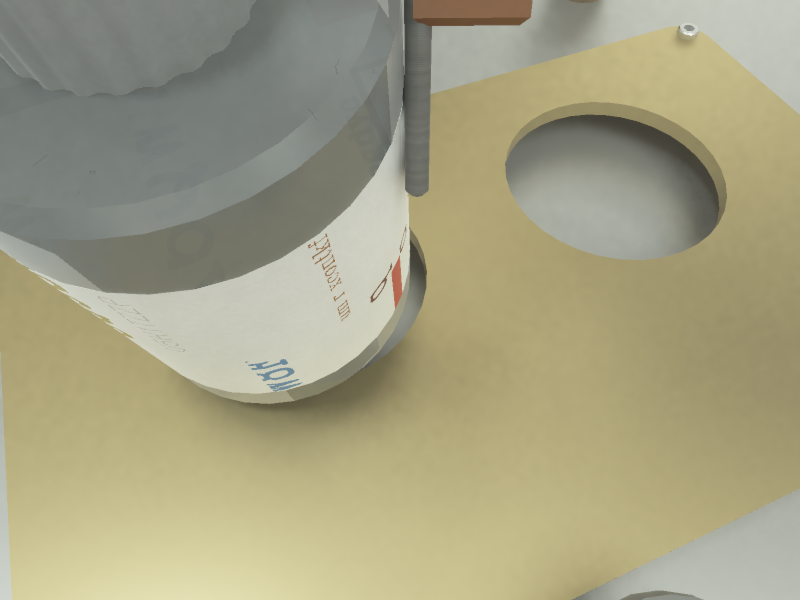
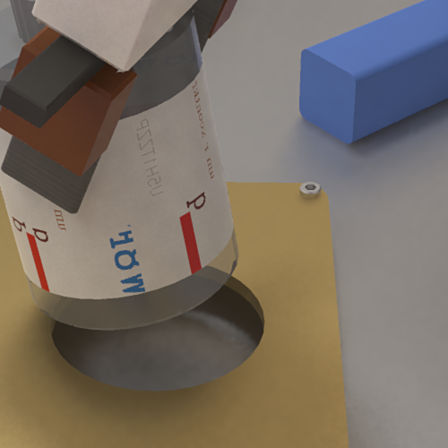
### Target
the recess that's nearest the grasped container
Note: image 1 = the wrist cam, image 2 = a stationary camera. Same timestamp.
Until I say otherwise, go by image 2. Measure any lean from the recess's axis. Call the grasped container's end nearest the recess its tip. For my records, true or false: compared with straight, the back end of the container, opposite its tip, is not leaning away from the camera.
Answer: False
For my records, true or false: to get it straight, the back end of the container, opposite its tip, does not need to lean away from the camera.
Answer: True
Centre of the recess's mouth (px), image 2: (158, 321)
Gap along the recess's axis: 11.3 mm
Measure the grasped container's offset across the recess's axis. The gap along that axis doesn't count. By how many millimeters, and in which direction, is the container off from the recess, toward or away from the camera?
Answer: 6.8 mm away from the camera
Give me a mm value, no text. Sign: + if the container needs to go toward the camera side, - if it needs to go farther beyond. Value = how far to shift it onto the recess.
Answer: 6.8
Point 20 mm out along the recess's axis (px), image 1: (292, 221)
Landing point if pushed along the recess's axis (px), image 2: (137, 306)
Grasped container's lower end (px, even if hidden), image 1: (279, 275)
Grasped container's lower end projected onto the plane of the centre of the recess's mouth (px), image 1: (288, 303)
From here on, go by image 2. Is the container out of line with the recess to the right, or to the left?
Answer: left
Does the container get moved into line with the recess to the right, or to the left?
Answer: right
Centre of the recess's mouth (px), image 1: (306, 275)
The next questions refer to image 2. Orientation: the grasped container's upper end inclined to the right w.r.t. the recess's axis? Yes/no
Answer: No
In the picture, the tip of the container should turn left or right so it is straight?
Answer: left
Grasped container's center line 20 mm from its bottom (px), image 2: (121, 211)
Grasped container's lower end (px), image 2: (136, 274)
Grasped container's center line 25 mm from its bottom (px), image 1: (249, 218)
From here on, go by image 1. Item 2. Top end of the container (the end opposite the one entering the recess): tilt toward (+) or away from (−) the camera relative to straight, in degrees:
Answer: 10.1°
